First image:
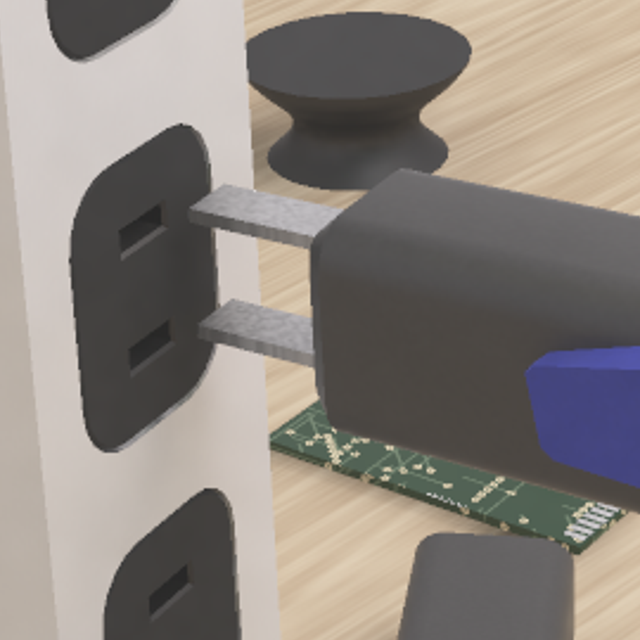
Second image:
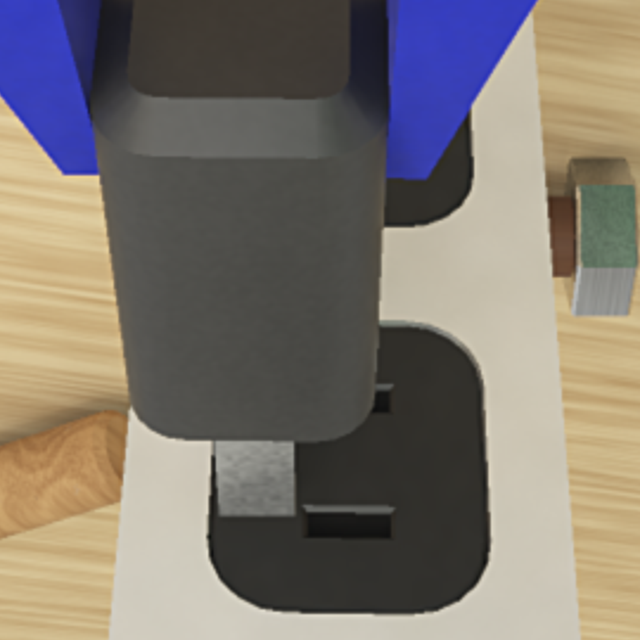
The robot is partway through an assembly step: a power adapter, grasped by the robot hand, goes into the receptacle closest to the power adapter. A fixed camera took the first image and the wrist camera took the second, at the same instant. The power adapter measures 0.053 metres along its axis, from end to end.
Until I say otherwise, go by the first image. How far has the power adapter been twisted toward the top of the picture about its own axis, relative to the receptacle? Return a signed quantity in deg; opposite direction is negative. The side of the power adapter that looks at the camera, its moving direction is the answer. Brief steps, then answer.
Across its tip, its midline runs from (203, 195) to (212, 324)
Matched to the receptacle, that would run from (203, 195) to (212, 324)
So it's rolled about 0°
Answer: 0

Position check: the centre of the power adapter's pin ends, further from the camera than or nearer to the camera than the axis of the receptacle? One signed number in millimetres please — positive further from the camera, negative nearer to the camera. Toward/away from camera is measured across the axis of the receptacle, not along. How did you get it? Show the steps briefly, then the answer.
The first image: tip at (208, 260), receptacle at (148, 288)
The second image: tip at (259, 446), receptacle at (349, 458)
Let g be the gap along the axis, d the offset away from the first image's camera, and s the offset downward in the first image
s ≈ -4.1 mm
In the first image it looks 5.1 mm out along the axis: 0.85 g + 0.53 d = 5.1
In the second image it looks -7.8 mm across the axis (right is positive): -0.87 d + 0.5 s = -7.8
Solving: g = 1.9 mm, d = 6.6 mm
Answer: 6.6

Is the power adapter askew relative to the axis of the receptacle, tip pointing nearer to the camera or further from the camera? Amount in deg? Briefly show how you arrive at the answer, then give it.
If it were straight, the power adapter would be seen about 59° from end-on
It's seen about 59° from end-on
Its back end leans 59 - 59 = 0°
Answer: 0 degrees

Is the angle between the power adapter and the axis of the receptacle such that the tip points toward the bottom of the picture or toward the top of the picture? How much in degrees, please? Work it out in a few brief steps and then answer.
Tip at (208, 260)
30 mm back along its center line: (482, 325)
If it were straight, that would be at (482, 325)
The difference has a component of 0.0 px toward the top of the picture
At about 10.89 px/mm, that's 0.0 / 10.89 = 0.0 mm
Its back end leans asin(0.0 / 30) = 0° that way
Answer: 0 degrees

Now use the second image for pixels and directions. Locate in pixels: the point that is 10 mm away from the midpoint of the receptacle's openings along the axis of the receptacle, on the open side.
(351, 394)

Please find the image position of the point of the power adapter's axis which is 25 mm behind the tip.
(252, 269)

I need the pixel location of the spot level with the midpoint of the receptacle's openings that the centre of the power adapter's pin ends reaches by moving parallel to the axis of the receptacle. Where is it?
(260, 457)

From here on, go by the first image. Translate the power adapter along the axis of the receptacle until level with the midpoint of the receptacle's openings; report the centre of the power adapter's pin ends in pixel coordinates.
(192, 256)
